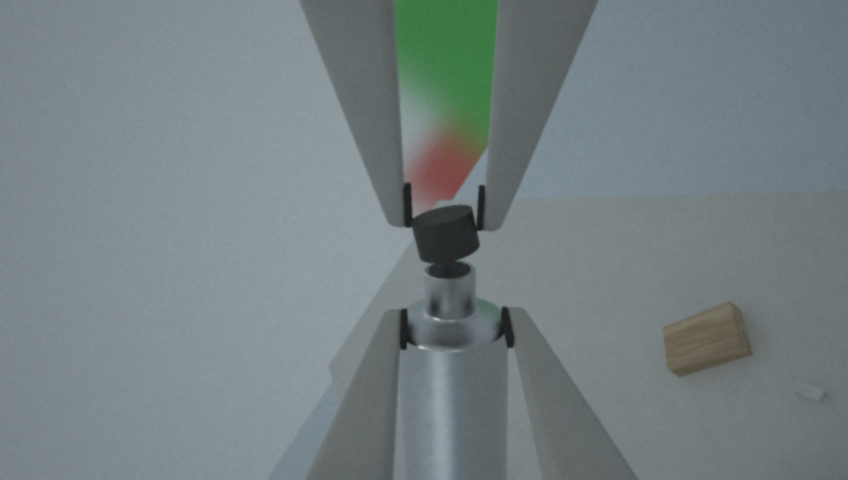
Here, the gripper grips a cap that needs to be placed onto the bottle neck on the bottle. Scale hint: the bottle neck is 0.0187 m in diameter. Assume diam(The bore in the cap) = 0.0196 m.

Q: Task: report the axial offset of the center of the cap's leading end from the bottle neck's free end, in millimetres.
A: 6.0

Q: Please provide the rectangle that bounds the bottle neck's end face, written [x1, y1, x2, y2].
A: [423, 259, 475, 279]

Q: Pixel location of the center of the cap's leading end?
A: x=449, y=251

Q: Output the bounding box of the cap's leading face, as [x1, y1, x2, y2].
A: [419, 239, 480, 263]

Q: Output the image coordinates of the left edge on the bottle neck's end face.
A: x=423, y=269

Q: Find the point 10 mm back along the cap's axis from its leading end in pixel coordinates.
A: x=443, y=225

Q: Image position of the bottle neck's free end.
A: x=449, y=269

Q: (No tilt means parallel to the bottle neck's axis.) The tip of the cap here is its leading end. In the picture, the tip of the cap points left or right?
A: right

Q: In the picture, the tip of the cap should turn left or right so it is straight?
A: left

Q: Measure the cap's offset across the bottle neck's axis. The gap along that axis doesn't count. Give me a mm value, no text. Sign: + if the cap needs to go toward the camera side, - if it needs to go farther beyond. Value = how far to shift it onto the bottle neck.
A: 2.0

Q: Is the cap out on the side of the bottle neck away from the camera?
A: Yes

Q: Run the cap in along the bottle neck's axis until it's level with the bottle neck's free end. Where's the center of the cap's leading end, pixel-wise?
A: x=450, y=266

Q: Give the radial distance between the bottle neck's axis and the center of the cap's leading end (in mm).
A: 2.0
